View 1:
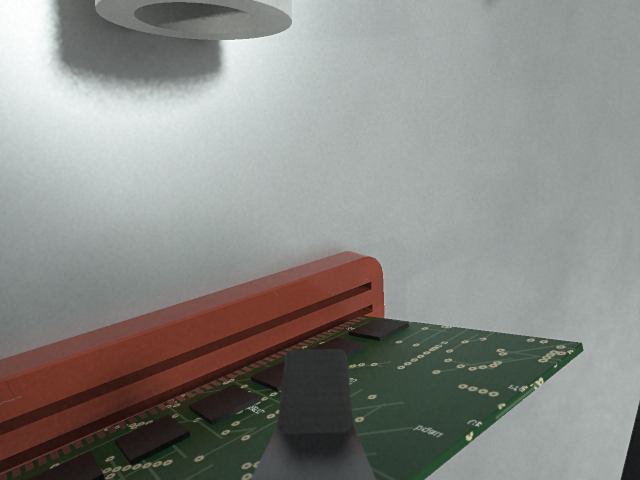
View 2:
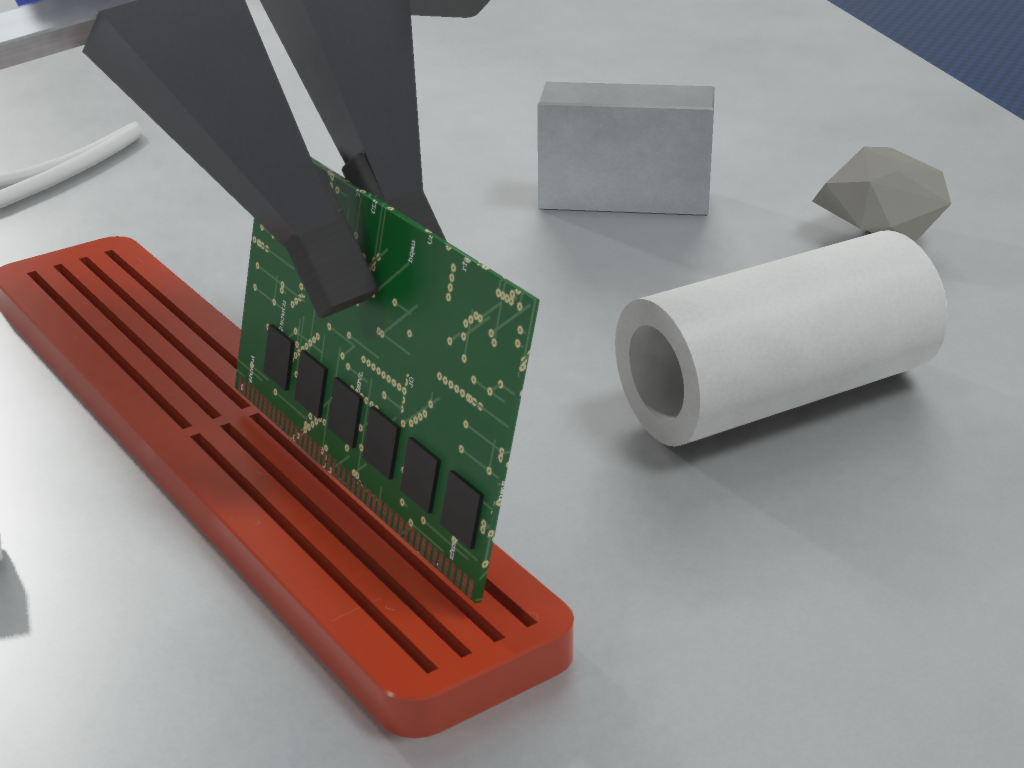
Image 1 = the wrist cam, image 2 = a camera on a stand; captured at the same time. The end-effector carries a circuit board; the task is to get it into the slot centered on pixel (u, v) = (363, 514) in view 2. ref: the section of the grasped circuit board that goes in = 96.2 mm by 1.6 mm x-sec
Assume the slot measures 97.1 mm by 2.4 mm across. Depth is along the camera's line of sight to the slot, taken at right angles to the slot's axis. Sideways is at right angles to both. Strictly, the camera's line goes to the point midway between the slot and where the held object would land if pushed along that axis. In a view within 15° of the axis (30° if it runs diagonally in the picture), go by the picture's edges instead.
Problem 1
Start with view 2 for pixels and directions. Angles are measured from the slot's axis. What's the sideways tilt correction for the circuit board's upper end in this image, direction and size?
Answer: Left, 12°
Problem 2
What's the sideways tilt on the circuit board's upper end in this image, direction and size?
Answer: Right, 12°
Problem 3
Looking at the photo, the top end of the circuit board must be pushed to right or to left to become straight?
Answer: left
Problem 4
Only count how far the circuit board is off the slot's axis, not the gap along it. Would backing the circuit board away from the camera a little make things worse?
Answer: Yes
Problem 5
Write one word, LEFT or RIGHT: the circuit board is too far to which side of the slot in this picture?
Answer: LEFT
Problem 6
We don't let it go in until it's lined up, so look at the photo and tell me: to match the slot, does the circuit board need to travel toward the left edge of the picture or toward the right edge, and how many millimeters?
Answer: Toward the right edge, 3 mm
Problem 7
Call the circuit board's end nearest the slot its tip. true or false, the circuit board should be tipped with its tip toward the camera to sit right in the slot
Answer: false
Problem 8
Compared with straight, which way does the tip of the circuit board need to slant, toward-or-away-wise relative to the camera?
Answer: Away from the camera
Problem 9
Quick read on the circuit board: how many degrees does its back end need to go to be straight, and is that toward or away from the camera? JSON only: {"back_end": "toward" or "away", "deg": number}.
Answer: {"back_end": "toward", "deg": 6}
